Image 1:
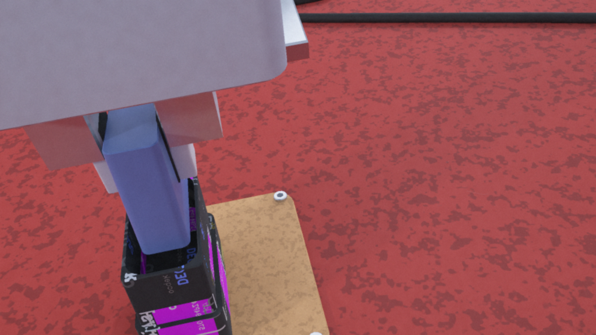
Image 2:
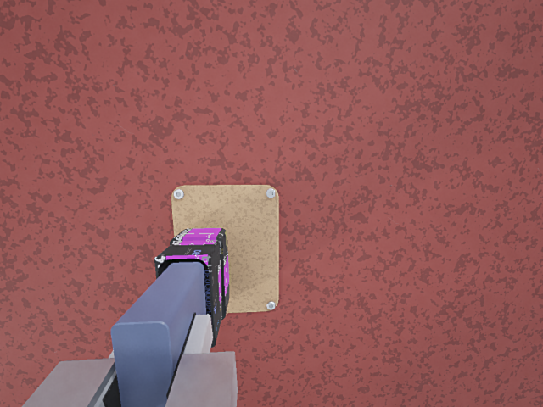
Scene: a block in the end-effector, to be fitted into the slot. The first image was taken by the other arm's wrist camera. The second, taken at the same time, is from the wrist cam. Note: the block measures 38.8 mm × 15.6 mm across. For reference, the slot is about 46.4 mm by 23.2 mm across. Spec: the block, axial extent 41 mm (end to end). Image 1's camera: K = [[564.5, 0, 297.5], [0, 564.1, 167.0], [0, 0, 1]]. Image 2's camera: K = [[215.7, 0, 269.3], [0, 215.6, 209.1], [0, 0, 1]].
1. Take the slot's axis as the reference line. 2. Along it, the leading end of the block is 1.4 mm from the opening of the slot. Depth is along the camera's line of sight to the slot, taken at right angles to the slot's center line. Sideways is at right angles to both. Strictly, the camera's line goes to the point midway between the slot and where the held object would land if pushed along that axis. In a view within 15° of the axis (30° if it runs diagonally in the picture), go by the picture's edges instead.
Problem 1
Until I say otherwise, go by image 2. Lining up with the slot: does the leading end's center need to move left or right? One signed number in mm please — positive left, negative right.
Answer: 0.4
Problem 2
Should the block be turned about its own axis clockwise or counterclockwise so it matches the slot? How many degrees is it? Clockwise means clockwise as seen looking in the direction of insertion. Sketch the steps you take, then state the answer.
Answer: Across its leading end, its midline runs from [171, 301] to [205, 300]
Matched to the slot, that would run from [171, 301] to [205, 300]
So it's rolled about 0°
So: 0°
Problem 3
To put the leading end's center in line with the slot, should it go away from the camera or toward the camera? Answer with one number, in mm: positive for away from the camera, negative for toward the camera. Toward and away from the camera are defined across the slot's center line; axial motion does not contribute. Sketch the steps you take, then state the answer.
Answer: Image 2: leading end at [188, 301], slot at [186, 304]
Image 1: leading end at [166, 211], slot at [161, 220]
Let g be the gap along the axis, d the offset away from image 2's camera, and s the offset to the right in image 2
s ≈ 0.4 mm
In image 2 it looks -1.8 mm out along the axis: 0.59 g + 0.81 d = -1.8
In image 1 it looks 2.4 mm out along the axis: 0.76 g - 0.48 d - 0.43 s = 2.4
Solving: g = 1.4 mm, d = -3.2 mm
So: 3.2
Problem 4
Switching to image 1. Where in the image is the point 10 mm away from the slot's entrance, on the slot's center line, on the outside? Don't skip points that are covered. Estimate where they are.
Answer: [154, 198]
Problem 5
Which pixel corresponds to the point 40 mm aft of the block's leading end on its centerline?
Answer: [133, 114]
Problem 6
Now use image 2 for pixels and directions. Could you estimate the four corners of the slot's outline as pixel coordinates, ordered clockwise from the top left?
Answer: [156, 259], [208, 257], [212, 345], [165, 348]
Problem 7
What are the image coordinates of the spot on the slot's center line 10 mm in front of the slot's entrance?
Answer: [178, 318]
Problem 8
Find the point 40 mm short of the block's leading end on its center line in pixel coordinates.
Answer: [146, 381]
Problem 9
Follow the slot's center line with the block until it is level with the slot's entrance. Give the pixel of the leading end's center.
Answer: [189, 299]
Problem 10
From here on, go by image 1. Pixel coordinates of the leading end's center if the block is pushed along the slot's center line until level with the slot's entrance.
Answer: [167, 214]
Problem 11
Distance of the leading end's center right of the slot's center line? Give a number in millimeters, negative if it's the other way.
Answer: 2.4
